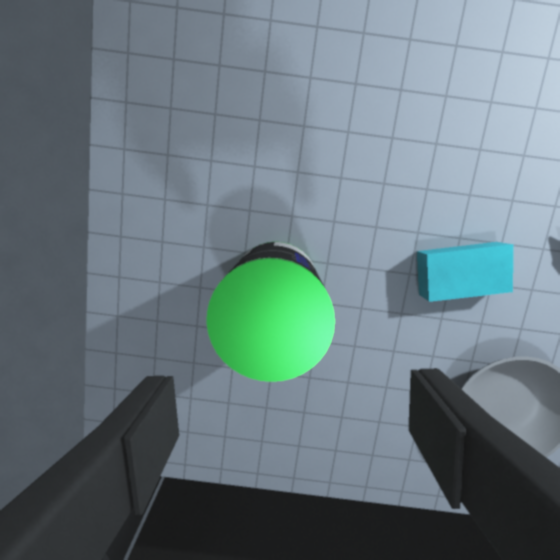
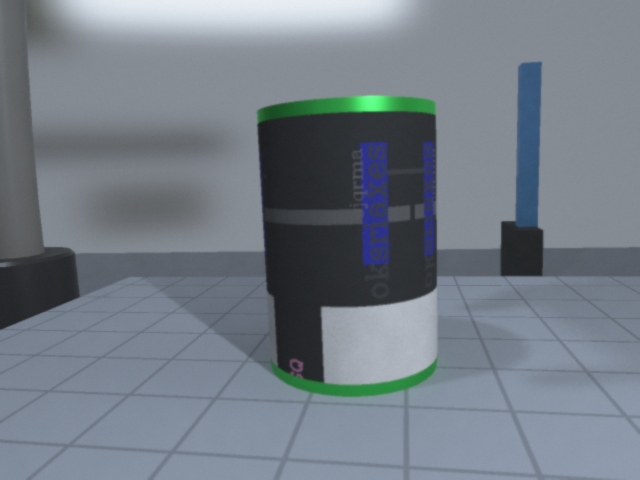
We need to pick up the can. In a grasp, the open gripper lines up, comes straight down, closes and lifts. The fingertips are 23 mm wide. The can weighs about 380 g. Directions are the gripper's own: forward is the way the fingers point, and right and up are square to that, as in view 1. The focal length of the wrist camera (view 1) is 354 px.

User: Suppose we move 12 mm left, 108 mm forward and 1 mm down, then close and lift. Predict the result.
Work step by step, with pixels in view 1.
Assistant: Open fingertips: (209, 316) and (332, 312)
Their height above the table: 86 mm
Way in: clear.
The fingers overlap it by 24 mm from their tips.
Width at the pads: 73 mm
Once gripped, the pads press on it head-on.
Weight: about 380 g
Center of mass: (273, 298), 3 mm horizontally from the middle of where it's gripped
The pads can hold that.
Answer: It's held firmly, and lifts cleanly.

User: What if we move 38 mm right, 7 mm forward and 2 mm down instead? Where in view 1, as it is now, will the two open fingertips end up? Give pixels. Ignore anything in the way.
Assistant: (285, 398) and (507, 392)

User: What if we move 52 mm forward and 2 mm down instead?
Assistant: (209, 352) and (372, 347)
